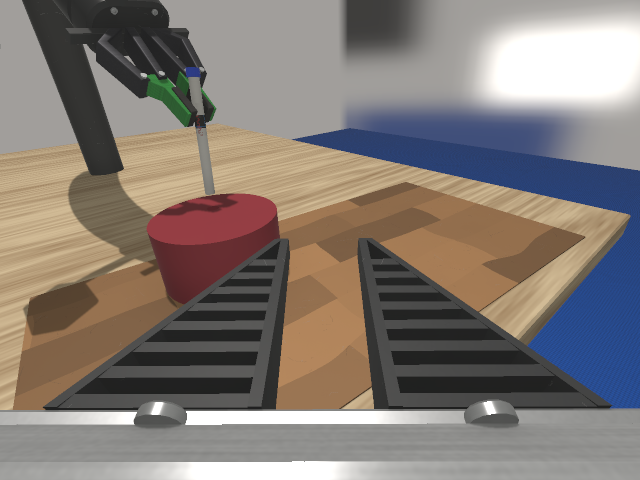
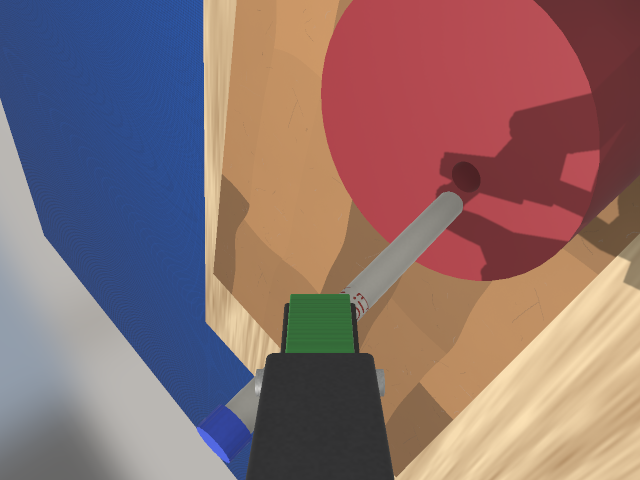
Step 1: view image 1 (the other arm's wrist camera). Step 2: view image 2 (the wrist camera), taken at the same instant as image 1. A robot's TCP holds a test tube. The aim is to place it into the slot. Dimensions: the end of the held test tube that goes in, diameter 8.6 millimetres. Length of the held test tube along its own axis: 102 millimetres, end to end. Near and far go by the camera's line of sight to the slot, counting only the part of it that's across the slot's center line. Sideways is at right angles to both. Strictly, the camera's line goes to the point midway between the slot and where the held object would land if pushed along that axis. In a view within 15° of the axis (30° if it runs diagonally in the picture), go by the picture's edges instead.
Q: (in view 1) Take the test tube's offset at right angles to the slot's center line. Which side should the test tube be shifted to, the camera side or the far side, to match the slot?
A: The camera side, 4.3 mm.

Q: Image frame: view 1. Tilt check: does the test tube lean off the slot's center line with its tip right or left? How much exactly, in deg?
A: left, 4°

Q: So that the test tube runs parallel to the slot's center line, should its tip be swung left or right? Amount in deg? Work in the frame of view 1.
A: right, 4°

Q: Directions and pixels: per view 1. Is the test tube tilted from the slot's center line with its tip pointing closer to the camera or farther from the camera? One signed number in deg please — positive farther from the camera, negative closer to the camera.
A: -8

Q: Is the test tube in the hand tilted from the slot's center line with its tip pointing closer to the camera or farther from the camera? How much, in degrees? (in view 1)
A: closer, 8°
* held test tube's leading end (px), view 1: (210, 194)
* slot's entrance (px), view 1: (212, 208)
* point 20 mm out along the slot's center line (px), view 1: (208, 187)
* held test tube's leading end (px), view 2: (452, 202)
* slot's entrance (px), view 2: (465, 177)
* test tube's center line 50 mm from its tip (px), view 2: (356, 298)
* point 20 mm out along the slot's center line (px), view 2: (429, 200)
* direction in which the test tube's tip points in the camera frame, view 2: [0.64, -0.56, 0.52]
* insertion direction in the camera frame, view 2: [0.71, -0.43, 0.55]
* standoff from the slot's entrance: 12.2 mm
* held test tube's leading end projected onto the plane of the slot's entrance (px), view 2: (473, 187)
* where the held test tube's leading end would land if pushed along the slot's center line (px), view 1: (212, 206)
